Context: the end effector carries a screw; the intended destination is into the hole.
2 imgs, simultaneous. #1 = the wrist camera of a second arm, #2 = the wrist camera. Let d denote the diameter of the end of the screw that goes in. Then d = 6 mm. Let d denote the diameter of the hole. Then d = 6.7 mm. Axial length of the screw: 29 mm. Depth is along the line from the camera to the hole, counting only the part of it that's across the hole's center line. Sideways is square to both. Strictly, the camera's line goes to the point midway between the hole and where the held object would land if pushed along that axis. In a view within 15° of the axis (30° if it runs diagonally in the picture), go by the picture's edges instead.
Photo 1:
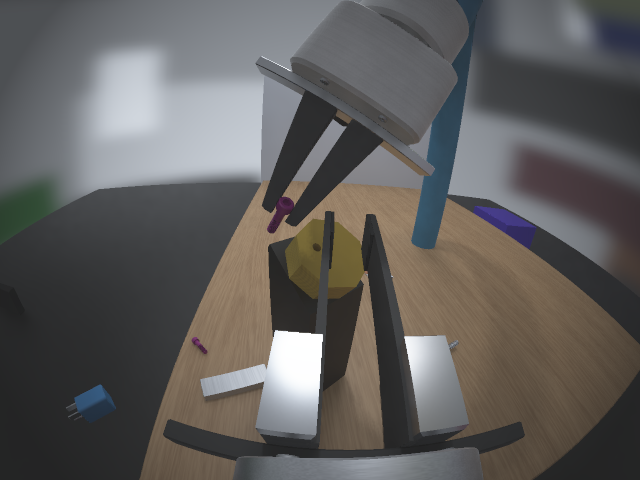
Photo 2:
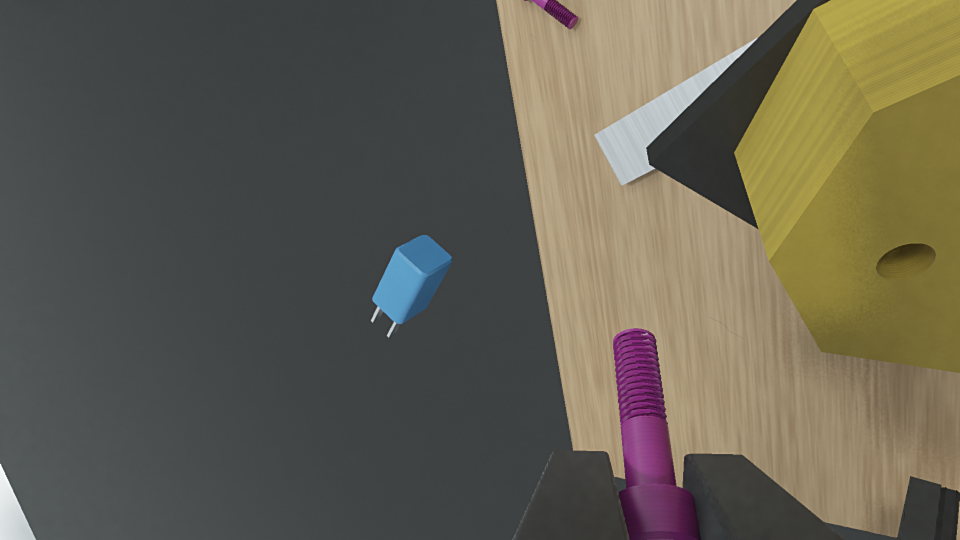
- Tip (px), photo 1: (271, 229)
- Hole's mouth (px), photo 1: (316, 247)
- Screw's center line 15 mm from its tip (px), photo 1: (278, 216)
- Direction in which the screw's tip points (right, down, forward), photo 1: [-0.45, 0.50, 0.74]
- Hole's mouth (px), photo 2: (905, 262)
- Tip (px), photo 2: (633, 339)
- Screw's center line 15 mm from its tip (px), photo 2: (645, 438)
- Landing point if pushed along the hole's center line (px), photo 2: (631, 317)
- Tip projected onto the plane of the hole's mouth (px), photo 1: (269, 233)
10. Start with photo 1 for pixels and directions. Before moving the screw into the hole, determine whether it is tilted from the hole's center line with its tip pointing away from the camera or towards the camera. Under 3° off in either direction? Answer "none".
none
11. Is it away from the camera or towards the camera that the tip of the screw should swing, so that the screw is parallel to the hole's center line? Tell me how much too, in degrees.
1° towards
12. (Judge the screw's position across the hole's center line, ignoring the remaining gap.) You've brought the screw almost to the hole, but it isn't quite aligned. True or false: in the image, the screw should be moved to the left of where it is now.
False
